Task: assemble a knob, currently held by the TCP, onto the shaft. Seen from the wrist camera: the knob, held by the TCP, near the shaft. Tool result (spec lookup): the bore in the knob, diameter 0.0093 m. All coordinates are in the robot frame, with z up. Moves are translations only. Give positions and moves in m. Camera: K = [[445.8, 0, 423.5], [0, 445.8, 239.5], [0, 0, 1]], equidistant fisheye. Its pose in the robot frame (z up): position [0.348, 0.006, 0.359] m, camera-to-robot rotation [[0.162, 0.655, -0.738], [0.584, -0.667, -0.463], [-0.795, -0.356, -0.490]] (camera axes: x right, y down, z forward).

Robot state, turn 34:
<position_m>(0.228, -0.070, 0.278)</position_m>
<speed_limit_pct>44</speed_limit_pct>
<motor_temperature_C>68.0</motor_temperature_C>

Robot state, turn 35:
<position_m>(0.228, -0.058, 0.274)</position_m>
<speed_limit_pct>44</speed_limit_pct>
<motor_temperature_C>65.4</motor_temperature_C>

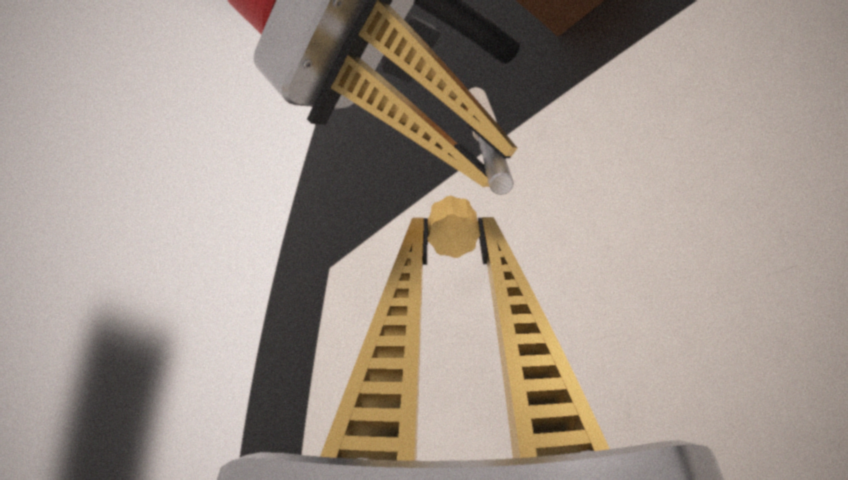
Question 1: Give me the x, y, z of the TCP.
(0.228, -0.058, 0.274)
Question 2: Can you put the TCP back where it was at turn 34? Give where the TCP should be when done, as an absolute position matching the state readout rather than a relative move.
(0.228, -0.070, 0.278)
